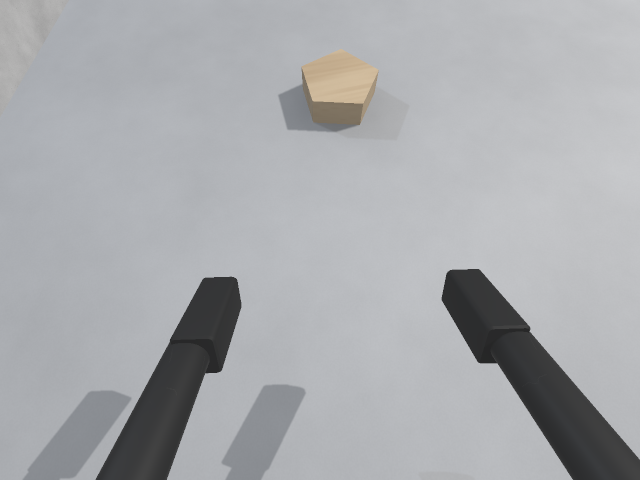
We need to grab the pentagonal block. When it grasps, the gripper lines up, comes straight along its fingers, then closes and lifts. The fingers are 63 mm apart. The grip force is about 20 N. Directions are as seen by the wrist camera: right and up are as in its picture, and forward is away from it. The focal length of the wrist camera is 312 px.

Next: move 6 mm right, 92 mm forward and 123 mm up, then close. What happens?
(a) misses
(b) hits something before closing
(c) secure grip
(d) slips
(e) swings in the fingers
a
